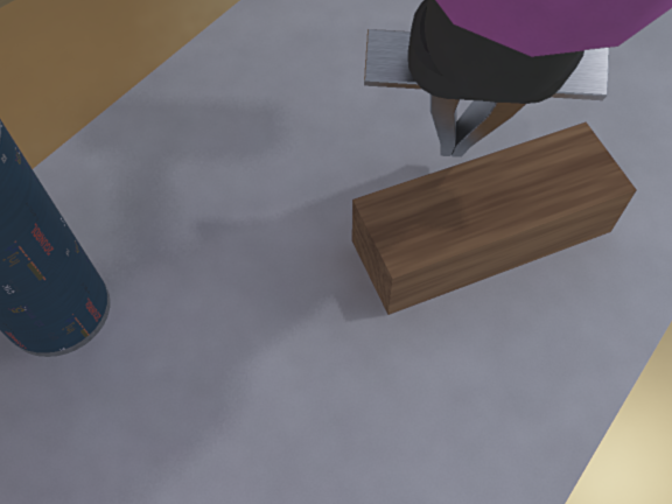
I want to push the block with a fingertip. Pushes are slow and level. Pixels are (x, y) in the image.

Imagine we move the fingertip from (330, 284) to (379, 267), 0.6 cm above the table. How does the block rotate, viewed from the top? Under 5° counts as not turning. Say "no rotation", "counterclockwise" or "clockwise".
no rotation
